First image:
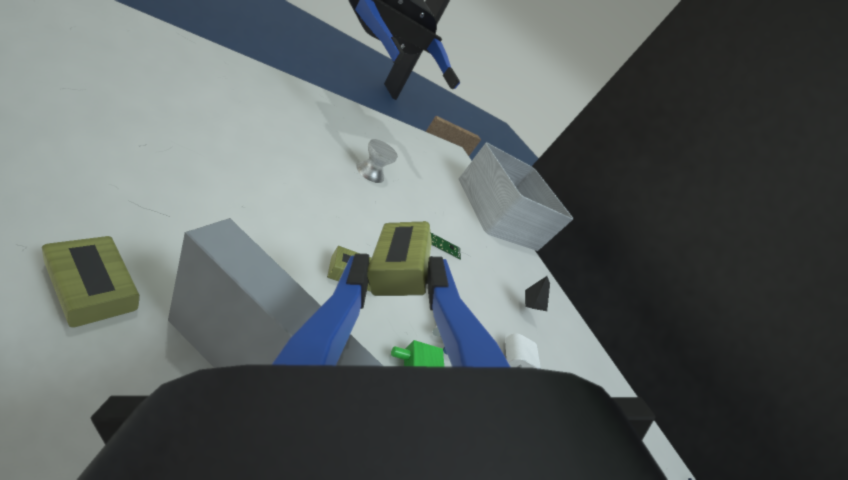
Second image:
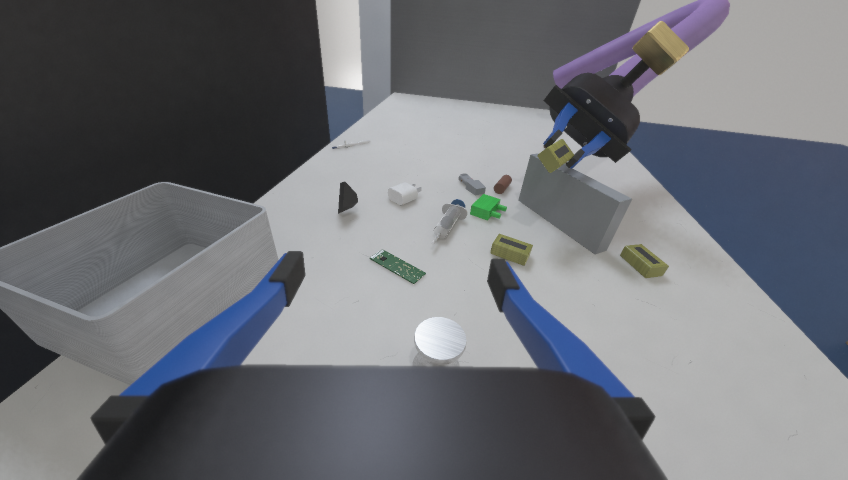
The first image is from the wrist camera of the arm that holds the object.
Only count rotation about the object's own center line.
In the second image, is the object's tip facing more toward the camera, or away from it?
toward
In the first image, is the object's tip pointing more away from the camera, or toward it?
away
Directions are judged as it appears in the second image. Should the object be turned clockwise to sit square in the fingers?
no
